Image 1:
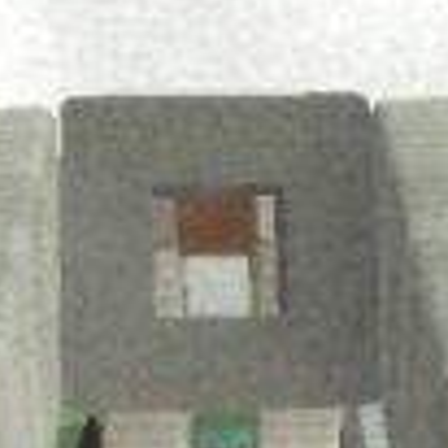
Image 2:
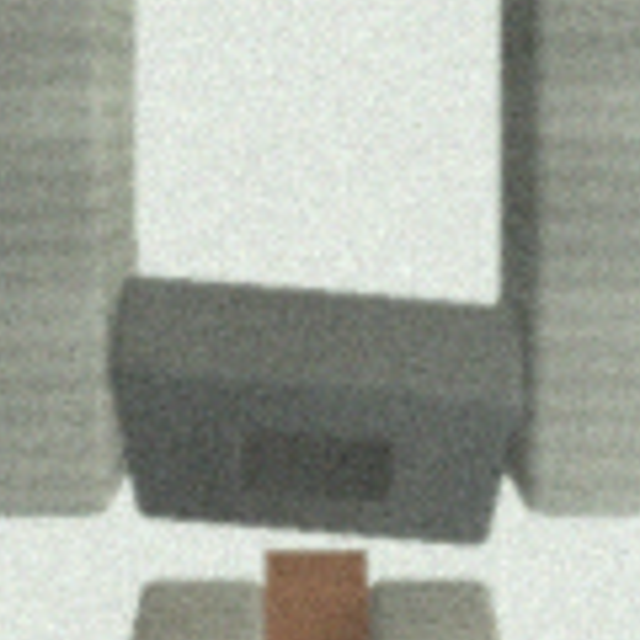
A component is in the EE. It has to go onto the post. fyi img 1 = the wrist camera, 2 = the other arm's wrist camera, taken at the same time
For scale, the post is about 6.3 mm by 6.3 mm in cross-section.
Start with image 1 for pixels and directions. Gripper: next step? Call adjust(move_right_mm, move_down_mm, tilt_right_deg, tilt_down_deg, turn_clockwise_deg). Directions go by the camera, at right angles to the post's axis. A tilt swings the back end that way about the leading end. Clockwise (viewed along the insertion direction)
adjust(0.2, -2.9, -5, 12, 0)
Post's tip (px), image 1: x=215, y=218
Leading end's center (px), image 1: x=213, y=259
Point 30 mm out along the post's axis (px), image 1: x=214, y=249
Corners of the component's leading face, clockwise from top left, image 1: x=58, y=111, x=357, y=108, x=369, y=407, x=63, y=415
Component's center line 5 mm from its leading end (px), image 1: x=218, y=251
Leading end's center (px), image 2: x=312, y=466
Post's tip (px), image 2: x=316, y=558
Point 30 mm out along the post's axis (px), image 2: x=316, y=113
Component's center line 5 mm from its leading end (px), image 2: x=319, y=393
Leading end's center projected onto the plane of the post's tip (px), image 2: x=312, y=551
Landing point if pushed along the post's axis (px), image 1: x=213, y=253

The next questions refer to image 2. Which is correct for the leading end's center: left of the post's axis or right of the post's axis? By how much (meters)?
Left, 0.0002 m
